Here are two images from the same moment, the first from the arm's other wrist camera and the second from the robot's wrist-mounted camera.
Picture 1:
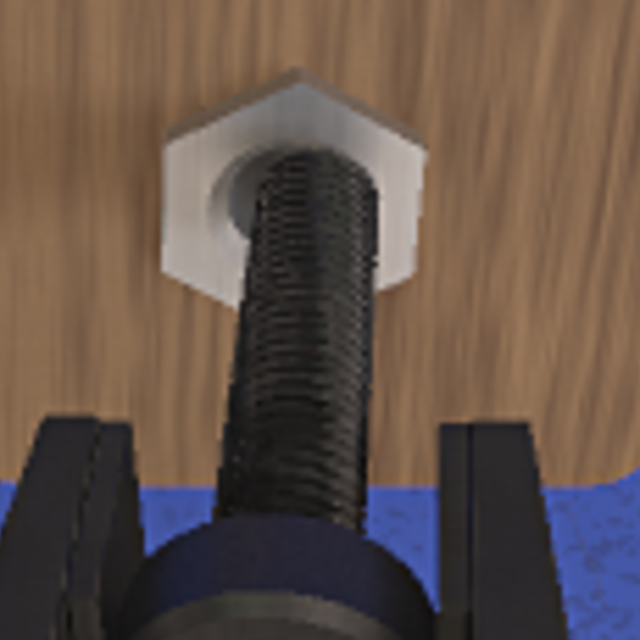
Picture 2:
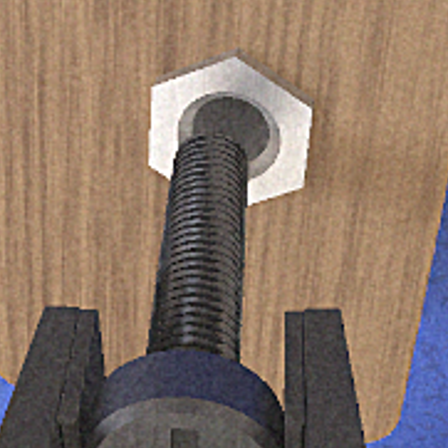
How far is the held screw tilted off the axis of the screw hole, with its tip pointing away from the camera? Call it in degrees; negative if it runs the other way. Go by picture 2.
2
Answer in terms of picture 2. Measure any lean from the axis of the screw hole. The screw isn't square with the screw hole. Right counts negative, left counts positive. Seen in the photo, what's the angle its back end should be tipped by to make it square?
6°
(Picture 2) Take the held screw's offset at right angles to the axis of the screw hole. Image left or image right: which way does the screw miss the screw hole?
Image left
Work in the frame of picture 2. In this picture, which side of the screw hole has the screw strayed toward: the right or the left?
It has strayed toward the left.
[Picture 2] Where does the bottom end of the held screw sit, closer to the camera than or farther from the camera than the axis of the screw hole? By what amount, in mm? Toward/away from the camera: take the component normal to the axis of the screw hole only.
farther, 4 mm
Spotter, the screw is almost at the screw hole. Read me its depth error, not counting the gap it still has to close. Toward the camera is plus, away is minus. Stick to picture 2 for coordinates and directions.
-4 mm
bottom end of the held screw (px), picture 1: (317, 199)
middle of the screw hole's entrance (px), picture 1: (292, 212)
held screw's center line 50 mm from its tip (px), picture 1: (286, 552)
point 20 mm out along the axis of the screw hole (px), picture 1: (305, 331)
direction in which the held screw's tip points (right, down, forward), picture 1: [0.00, -0.47, 0.88]
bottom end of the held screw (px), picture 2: (211, 162)
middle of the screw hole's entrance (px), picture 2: (228, 137)
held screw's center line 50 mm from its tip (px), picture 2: (191, 375)
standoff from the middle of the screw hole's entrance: 3 mm
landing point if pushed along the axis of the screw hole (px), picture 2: (213, 153)
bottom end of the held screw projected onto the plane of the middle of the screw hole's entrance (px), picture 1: (315, 184)
